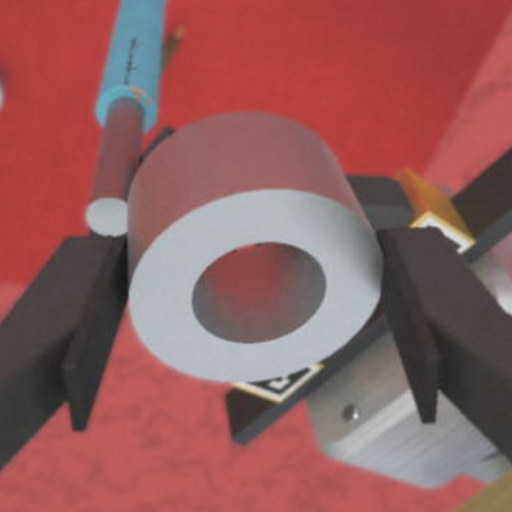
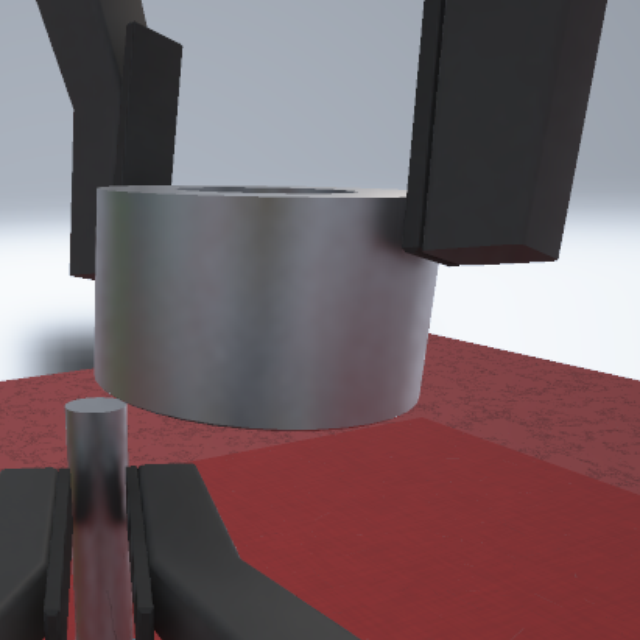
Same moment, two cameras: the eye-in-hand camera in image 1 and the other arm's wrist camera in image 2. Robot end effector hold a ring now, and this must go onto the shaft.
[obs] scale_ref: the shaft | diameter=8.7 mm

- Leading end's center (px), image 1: (237, 207)
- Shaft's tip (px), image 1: (110, 217)
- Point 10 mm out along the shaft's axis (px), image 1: (105, 253)
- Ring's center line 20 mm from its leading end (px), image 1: (257, 286)
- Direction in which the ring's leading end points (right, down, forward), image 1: [-0.17, -0.55, 0.82]
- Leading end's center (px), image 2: (249, 378)
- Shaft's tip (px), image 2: (95, 404)
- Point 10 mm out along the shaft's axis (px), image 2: (92, 334)
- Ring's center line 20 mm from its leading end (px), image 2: (262, 207)
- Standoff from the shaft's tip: 0.0061 m
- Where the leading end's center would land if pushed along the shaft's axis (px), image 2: (248, 428)
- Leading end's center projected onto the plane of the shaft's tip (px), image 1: (235, 186)
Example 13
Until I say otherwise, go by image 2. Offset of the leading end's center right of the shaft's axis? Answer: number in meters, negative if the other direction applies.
0.0198
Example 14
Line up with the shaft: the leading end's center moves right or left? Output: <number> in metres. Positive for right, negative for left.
-0.0198
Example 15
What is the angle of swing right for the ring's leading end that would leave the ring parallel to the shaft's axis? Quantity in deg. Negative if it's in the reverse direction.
3
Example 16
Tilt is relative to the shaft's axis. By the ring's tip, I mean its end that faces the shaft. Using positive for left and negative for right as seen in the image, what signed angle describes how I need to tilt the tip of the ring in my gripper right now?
-3°
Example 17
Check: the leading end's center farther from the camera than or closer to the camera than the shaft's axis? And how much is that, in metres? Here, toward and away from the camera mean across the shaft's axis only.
Closer, 0.0123 m
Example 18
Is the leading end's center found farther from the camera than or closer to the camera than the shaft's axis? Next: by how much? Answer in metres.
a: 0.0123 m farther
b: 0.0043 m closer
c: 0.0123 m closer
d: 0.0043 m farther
c
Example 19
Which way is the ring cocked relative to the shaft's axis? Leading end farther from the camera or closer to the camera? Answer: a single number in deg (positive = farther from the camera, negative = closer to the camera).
3
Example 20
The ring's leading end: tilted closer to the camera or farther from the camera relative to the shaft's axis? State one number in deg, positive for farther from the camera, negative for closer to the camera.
3
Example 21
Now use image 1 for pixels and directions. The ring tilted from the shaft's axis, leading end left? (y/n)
Yes
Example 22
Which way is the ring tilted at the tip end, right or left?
Left
